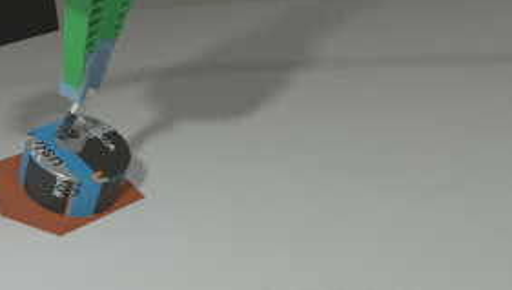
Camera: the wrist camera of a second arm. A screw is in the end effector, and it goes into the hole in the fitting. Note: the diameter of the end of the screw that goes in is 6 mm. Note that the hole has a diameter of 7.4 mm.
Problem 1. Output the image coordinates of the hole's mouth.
(72, 133)
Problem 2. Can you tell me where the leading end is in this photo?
(58, 139)
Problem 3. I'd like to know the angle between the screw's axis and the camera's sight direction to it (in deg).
84°
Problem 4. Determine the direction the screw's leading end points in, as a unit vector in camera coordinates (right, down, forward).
[-0.49, 0.87, 0.06]
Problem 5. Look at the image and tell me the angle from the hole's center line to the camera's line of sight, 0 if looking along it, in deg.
53°
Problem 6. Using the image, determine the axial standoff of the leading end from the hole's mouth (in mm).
1.7 mm
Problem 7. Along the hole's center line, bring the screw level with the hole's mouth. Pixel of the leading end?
(57, 142)
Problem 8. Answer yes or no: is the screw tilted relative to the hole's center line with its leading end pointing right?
no
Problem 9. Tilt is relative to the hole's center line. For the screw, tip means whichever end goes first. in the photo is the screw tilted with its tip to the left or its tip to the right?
left
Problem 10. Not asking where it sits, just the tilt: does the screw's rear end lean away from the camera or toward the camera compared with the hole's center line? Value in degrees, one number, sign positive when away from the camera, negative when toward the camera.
32
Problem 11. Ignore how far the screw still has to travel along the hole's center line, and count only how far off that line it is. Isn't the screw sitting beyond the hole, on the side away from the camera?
No
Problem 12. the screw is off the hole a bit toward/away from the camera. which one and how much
toward, 9.3 mm
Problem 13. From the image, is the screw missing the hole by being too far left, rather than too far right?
Yes
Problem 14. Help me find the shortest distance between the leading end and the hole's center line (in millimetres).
10.8 mm
